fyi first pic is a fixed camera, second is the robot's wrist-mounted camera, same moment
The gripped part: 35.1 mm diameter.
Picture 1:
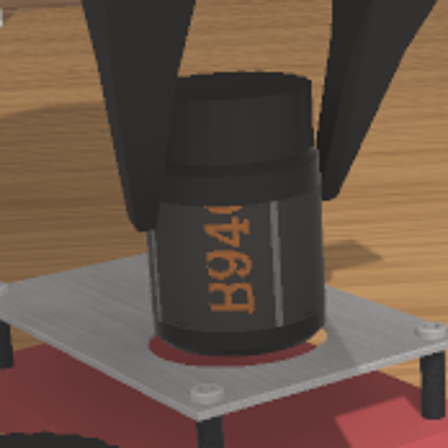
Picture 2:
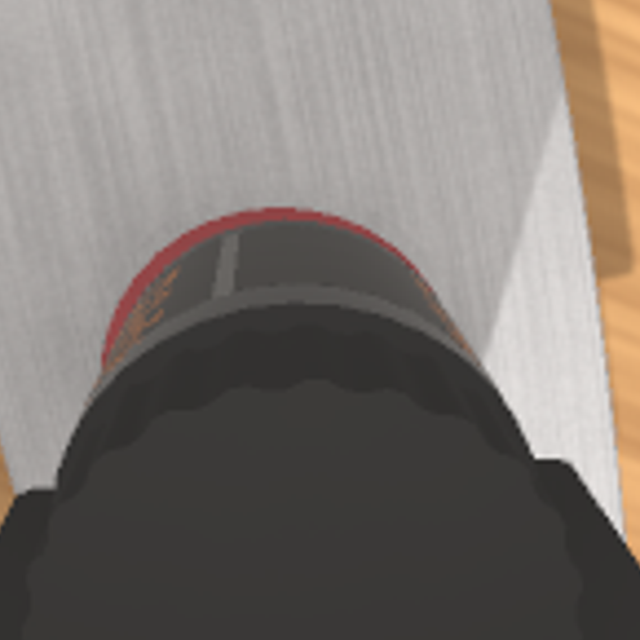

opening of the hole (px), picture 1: (237, 333)
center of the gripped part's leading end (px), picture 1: (240, 331)
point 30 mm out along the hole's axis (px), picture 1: (227, 189)
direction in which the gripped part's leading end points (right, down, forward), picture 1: [0.04, 0.93, 0.35]
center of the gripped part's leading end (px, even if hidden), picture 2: (287, 388)
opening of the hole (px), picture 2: (279, 388)
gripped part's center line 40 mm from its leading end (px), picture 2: (299, 571)
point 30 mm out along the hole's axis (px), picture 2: (283, 510)
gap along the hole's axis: 0.2 mm
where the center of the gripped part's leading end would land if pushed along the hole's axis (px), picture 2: (287, 387)
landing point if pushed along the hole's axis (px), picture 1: (240, 332)
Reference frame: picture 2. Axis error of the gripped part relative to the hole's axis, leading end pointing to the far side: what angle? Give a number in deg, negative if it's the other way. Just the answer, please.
0
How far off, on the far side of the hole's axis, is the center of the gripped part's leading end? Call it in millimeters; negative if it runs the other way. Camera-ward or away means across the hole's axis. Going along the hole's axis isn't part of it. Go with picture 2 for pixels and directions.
-0.1
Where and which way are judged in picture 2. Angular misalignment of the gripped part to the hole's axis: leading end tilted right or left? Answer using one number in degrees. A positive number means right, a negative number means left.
0
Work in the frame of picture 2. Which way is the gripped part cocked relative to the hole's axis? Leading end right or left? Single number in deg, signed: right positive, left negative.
0
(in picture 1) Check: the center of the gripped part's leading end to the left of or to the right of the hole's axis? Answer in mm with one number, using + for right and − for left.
0.7
